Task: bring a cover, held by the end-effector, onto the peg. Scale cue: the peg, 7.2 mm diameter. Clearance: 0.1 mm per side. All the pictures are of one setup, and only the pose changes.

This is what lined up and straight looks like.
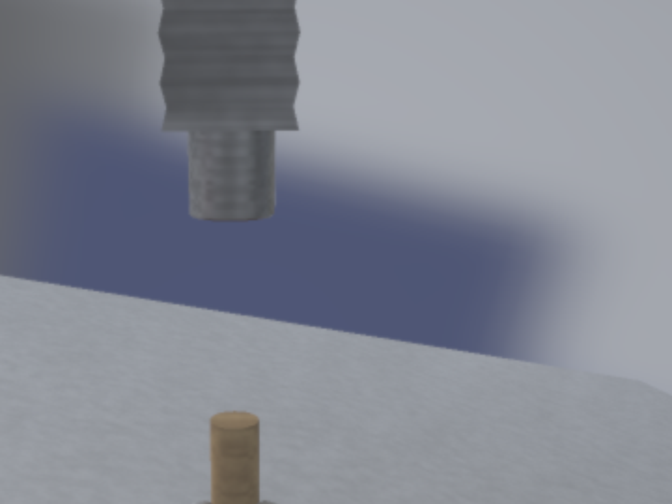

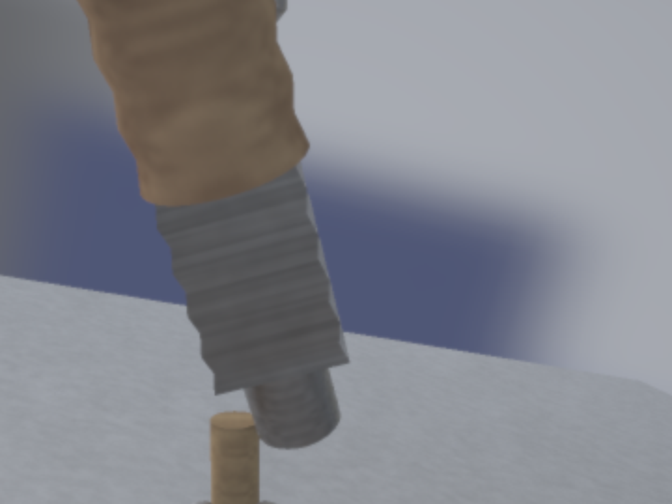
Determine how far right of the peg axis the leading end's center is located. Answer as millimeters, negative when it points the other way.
9.2
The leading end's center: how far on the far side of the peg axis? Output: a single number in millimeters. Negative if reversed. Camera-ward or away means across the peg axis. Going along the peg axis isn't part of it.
-8.5
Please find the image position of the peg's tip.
(234, 419)
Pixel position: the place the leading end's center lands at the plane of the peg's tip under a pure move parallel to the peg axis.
(299, 441)

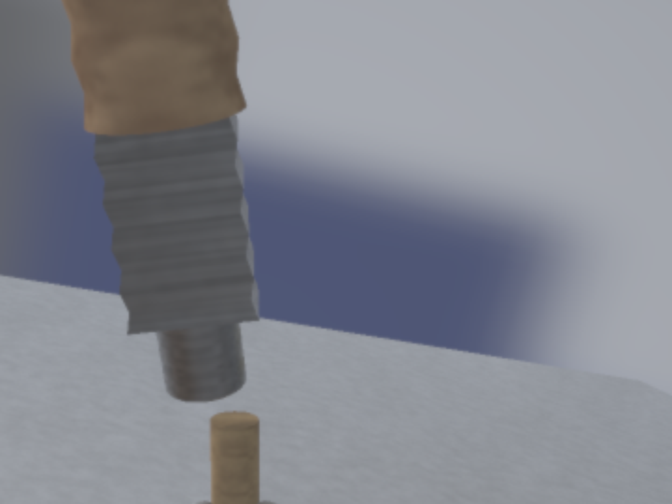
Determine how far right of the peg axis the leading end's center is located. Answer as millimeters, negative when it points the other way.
-3.9
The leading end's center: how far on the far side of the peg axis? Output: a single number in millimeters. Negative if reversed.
-2.1
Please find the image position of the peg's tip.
(234, 419)
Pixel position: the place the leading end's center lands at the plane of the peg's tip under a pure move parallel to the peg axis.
(207, 425)

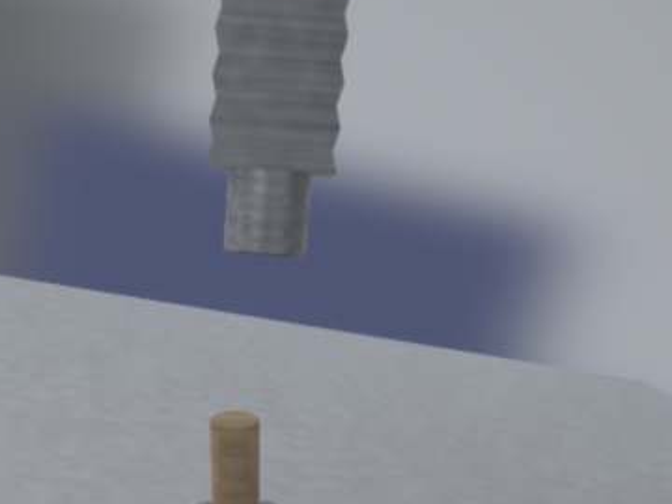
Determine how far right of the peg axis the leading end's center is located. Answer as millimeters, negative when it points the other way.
4.4
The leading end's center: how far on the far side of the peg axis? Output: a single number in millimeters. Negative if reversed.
3.7
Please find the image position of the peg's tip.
(234, 419)
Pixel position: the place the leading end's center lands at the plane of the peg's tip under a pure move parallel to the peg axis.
(264, 410)

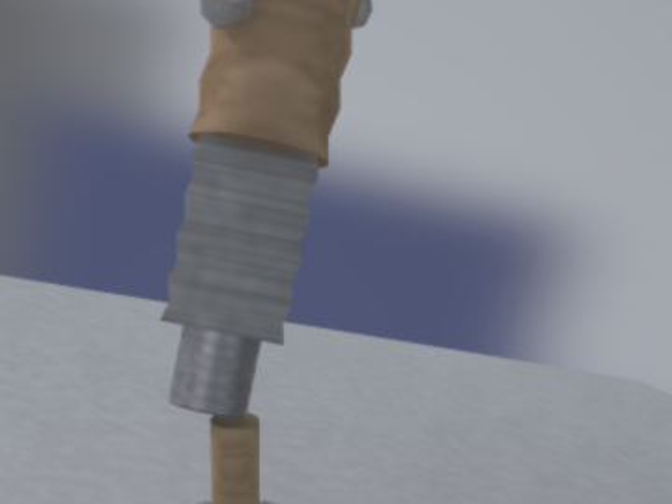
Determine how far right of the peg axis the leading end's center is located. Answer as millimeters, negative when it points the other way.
-3.9
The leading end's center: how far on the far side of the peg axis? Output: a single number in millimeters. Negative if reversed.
-0.6
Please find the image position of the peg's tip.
(234, 419)
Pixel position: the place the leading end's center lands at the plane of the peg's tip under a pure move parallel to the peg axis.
(207, 421)

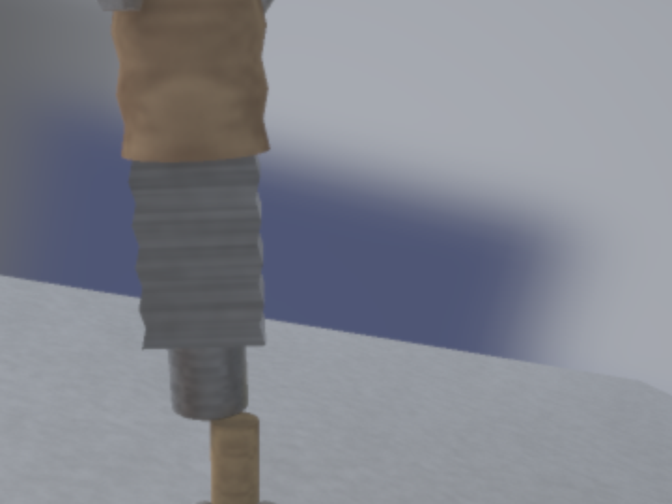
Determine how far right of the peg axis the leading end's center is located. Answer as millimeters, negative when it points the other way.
-3.6
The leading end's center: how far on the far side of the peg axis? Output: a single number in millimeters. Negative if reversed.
4.7
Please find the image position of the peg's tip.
(234, 419)
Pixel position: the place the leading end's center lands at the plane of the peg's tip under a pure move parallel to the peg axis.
(210, 408)

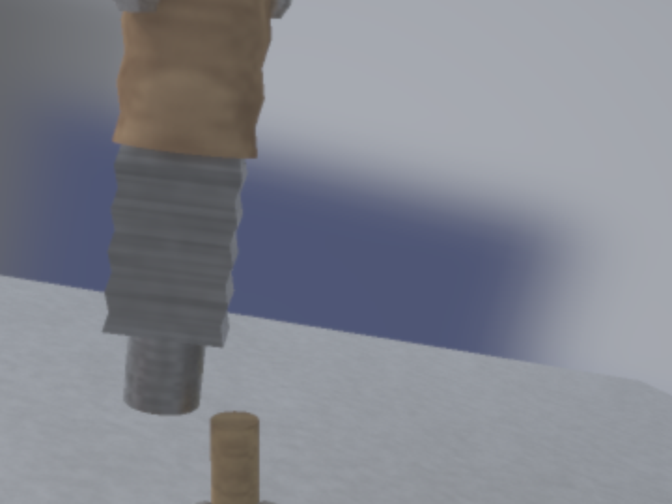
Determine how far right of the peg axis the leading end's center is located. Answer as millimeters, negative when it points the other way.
-10.8
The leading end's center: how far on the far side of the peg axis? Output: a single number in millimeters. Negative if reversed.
5.7
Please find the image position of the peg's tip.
(234, 419)
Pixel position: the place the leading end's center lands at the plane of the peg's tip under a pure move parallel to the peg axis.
(161, 408)

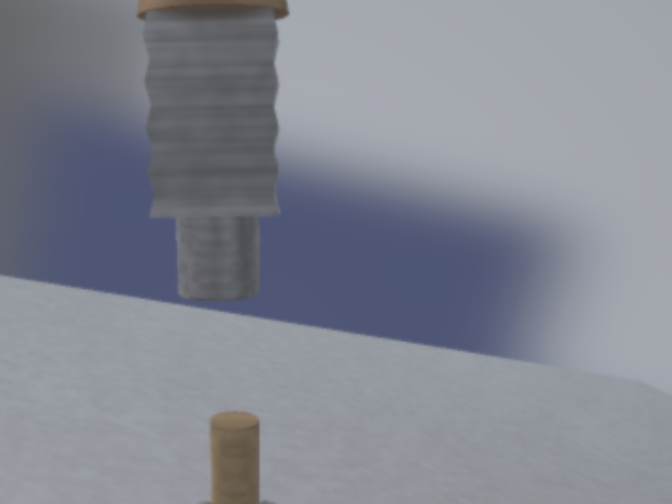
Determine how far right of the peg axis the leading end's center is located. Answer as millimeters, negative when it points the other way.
-1.9
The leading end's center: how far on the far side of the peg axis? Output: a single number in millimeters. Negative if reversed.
3.0
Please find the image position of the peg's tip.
(234, 419)
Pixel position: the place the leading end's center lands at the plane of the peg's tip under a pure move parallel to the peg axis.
(221, 412)
